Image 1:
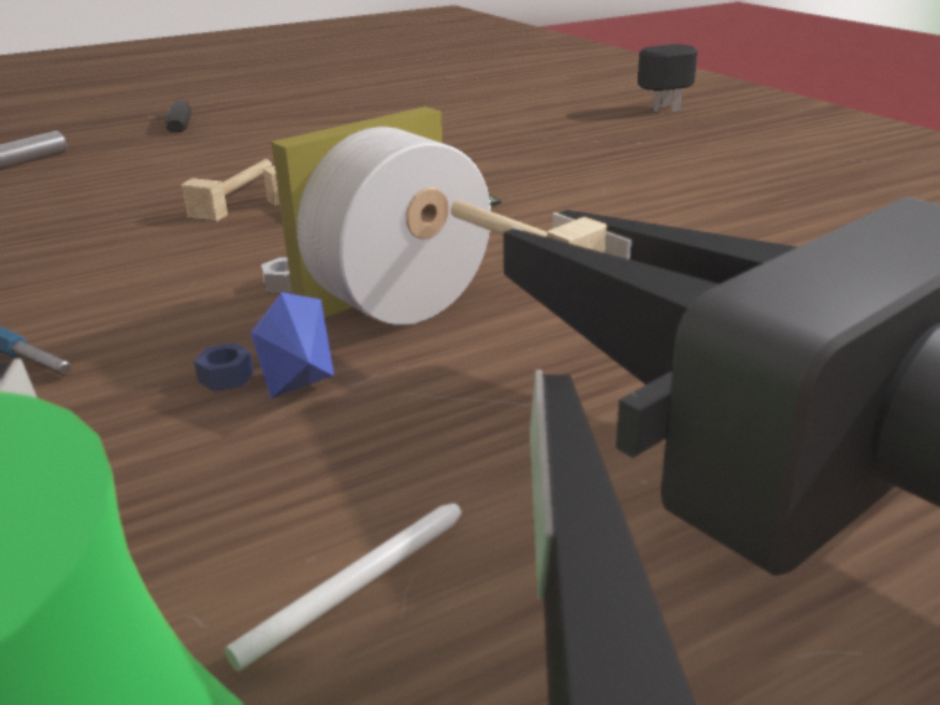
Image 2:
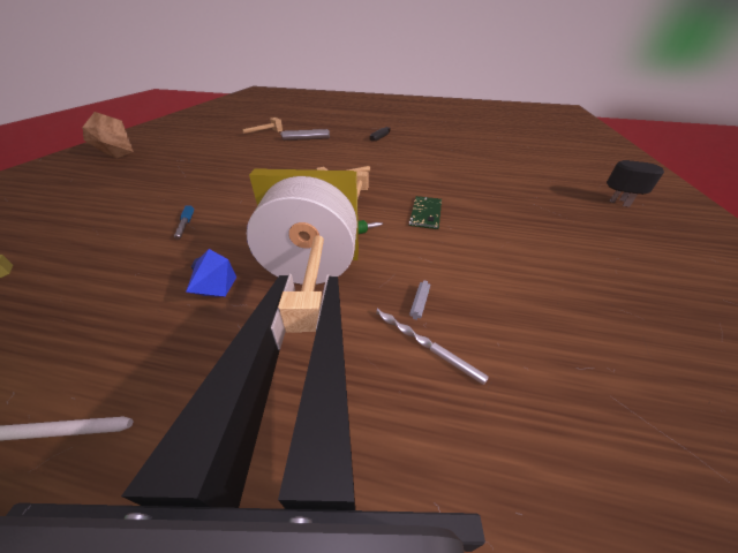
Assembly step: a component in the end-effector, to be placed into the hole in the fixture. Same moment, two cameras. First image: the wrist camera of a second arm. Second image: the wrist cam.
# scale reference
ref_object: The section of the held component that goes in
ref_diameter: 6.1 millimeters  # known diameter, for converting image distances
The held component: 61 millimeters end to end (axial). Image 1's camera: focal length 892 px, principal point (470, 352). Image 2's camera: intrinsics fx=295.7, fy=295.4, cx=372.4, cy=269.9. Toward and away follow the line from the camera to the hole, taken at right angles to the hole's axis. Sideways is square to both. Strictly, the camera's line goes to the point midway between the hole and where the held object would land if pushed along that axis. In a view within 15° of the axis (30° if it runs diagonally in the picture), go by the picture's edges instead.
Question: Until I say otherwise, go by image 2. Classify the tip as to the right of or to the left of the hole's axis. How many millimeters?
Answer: Right, 8.7 mm

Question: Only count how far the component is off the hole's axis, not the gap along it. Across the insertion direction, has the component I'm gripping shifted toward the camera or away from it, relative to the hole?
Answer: It has shifted toward the camera.

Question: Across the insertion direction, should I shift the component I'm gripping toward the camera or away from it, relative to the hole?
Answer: I should shift it away from the camera.

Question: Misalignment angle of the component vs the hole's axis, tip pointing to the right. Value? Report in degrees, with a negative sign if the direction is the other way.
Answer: -2

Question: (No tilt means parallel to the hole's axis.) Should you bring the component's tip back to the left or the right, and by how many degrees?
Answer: The right, 2°
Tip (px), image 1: (457, 208)
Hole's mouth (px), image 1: (429, 214)
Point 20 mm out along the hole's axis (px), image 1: (465, 229)
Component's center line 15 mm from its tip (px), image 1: (485, 219)
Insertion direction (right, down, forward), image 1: [-0.64, -0.36, 0.68]
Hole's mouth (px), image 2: (303, 236)
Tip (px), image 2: (318, 239)
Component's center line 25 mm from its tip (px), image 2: (312, 266)
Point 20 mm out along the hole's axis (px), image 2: (297, 256)
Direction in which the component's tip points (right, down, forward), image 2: [-0.02, -0.65, 0.76]
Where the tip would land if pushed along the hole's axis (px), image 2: (319, 236)
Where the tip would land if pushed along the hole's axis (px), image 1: (450, 205)

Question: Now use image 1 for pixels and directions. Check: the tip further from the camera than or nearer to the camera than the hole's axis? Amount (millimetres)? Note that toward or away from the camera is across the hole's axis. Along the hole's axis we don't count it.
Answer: Further, 7.8 mm

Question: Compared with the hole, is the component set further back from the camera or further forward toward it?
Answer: Further back
